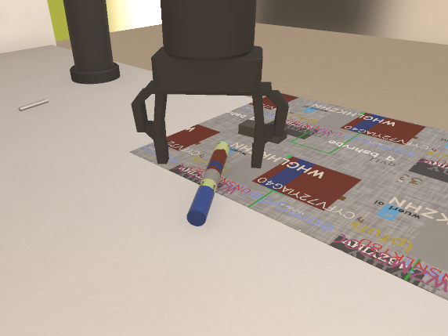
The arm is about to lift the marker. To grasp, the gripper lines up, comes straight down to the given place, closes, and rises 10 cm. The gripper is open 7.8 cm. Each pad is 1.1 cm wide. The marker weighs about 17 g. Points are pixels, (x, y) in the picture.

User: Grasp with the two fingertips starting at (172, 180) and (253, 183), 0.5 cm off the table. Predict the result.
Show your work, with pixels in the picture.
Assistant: Way in: clear.
The fingers overlap it by 1.1 cm from their tips.
Width at the pads: 1.6 cm
Once gripped, the pads press on it head-on.
Weight: about 17 g
Center of mass: (211, 177), 0.2 cm horizontally from the middle of where it's gripped
The pads can hold that.
Answer: It's held firmly, and lifts cleanly.
